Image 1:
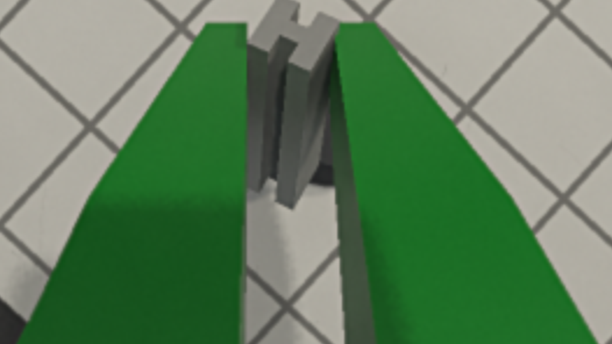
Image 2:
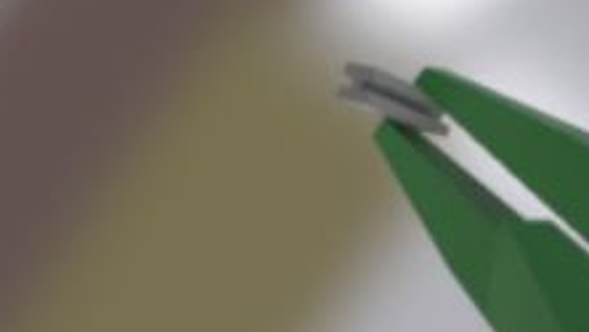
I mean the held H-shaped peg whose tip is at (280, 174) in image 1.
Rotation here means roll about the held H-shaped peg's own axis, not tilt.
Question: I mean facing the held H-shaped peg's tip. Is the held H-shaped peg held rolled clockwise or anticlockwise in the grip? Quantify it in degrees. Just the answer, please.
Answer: Anticlockwise, 28 degrees
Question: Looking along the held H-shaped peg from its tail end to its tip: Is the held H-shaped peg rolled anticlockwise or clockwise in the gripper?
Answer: Clockwise
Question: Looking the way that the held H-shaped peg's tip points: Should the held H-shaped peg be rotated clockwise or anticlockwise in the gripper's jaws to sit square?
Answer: Anticlockwise
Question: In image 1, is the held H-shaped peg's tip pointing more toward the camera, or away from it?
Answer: Away
